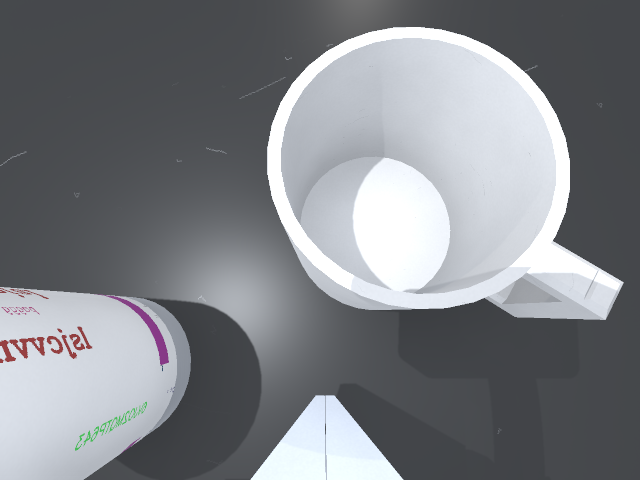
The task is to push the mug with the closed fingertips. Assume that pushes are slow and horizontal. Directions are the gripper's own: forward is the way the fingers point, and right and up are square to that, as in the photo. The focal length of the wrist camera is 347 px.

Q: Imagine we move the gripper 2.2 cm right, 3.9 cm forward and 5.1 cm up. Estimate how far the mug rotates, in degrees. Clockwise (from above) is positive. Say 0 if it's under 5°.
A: 6

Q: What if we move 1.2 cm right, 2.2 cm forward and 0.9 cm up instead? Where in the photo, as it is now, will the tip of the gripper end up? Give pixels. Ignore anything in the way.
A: (352, 340)

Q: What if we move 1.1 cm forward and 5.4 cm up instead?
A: (323, 254)
